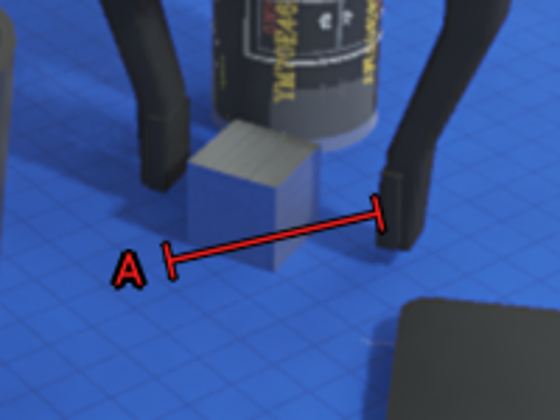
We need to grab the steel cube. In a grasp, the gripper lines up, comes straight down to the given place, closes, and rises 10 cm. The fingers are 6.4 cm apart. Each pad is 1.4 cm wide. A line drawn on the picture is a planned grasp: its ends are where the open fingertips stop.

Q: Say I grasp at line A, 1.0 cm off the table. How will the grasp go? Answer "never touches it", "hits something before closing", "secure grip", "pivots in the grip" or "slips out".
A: slips out
